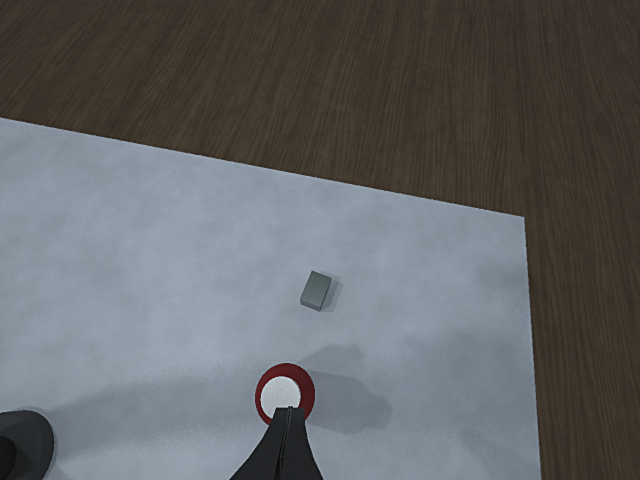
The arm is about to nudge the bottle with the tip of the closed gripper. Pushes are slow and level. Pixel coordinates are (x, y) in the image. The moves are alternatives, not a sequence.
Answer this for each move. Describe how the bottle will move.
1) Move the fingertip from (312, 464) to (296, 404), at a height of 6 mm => It slides along, and stays upright.
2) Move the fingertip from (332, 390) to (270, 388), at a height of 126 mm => It starts to tip over.
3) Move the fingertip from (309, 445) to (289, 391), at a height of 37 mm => It slides along, and stays upright.
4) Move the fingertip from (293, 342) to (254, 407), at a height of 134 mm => It starts to tip over.
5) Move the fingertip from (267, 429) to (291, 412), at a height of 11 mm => It slides along, and stays upright.
